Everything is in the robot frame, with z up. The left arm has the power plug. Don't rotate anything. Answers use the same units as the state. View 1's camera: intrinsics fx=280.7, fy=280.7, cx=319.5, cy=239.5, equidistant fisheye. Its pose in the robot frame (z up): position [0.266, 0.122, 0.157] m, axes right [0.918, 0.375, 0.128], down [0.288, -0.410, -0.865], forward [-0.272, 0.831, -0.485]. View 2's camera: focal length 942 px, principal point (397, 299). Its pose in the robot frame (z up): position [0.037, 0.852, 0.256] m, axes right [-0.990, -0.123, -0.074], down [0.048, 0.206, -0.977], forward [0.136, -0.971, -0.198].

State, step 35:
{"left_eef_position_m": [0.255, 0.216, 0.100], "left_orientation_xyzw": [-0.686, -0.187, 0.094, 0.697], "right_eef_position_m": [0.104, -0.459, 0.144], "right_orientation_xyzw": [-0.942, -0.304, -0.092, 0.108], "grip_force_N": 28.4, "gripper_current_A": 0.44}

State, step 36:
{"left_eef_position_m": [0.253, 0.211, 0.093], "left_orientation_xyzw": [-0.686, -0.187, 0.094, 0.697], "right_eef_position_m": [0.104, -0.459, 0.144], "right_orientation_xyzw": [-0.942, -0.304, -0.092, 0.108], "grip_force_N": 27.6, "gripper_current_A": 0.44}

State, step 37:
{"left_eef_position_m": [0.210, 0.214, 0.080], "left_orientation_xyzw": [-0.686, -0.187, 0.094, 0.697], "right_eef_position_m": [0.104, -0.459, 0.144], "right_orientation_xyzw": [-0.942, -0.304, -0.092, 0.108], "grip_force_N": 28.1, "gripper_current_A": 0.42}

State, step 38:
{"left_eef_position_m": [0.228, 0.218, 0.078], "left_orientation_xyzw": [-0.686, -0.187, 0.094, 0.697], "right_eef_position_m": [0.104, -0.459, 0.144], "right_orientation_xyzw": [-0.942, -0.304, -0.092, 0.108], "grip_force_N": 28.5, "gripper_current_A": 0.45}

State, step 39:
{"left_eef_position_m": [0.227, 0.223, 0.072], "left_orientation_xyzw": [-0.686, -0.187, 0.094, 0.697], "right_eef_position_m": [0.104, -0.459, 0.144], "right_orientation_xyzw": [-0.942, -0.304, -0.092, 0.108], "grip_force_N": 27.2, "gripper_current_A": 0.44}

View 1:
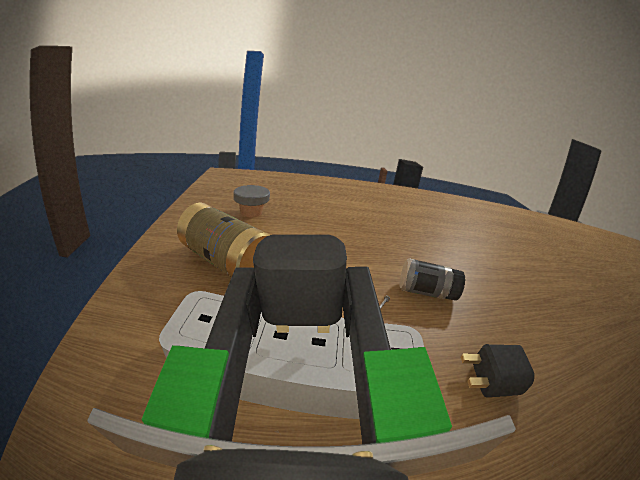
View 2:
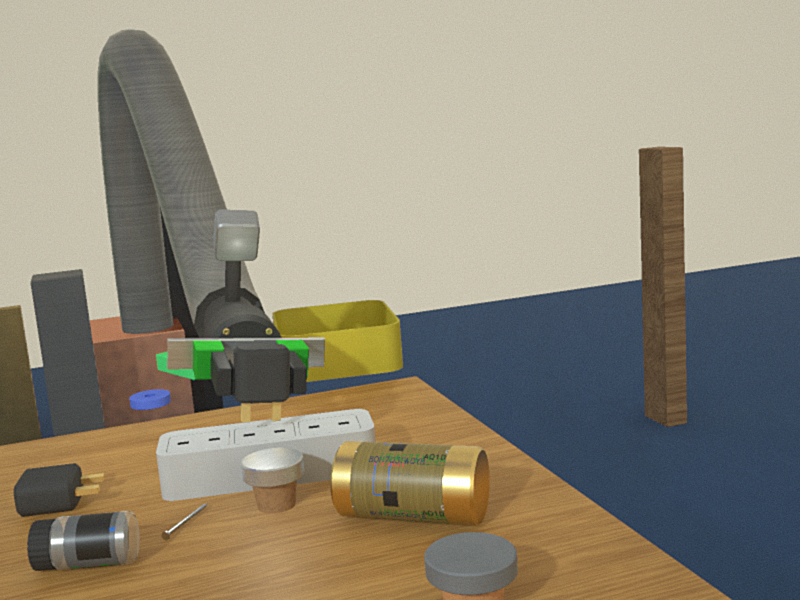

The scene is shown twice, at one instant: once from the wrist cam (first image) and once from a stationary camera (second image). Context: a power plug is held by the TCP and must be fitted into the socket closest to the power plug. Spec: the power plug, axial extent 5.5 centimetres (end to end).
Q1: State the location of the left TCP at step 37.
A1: [0.210, 0.214, 0.080]
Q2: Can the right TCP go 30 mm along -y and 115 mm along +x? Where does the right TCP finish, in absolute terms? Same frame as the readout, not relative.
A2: [0.219, -0.489, 0.144]
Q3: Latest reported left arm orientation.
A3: [-0.686, -0.187, 0.094, 0.697]
